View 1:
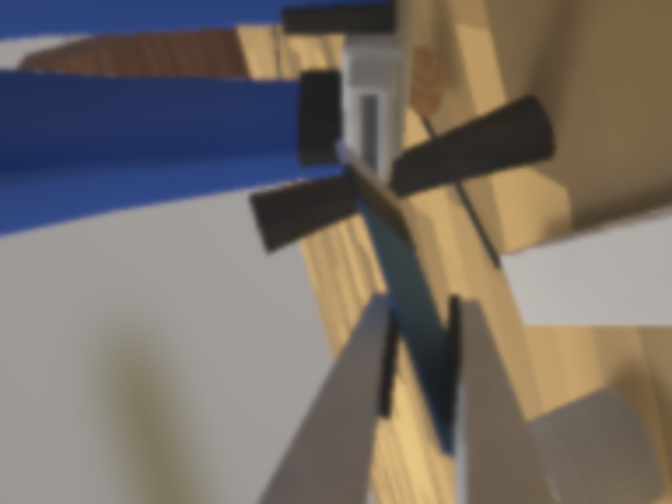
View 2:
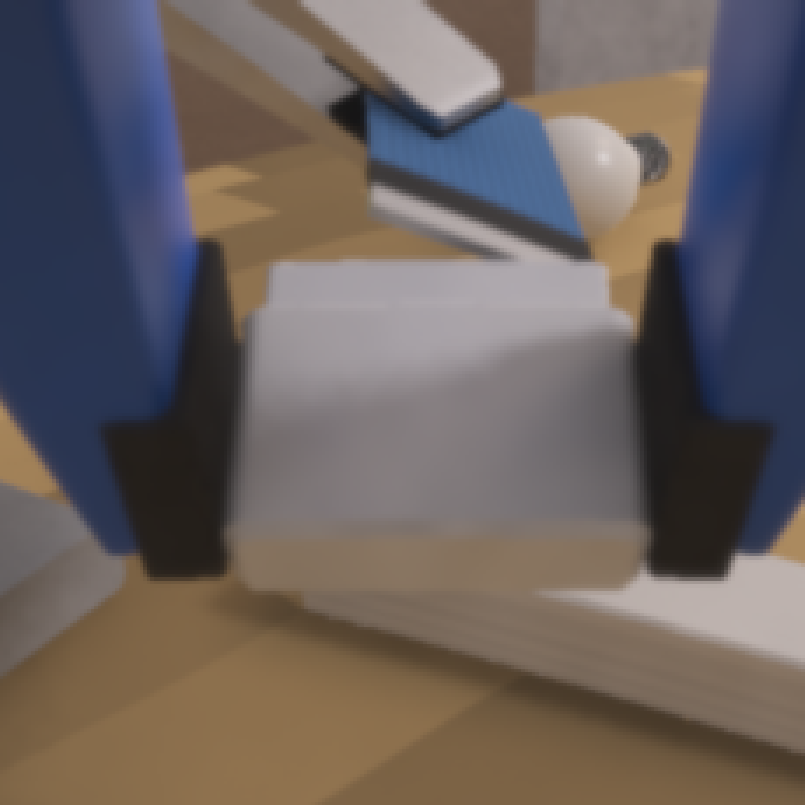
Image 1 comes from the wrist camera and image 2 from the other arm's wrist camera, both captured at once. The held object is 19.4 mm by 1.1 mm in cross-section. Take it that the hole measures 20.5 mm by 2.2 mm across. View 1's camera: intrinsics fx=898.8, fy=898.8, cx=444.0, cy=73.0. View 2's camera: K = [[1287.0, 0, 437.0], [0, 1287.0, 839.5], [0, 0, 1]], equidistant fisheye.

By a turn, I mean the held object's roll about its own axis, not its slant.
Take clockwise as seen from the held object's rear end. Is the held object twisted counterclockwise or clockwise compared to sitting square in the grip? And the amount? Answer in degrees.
Counterclockwise, 25 degrees
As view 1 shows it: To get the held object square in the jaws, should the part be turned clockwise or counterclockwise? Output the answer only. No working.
Clockwise
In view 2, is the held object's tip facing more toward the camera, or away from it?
Toward
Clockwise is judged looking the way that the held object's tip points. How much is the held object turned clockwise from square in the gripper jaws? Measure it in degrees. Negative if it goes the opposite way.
-25
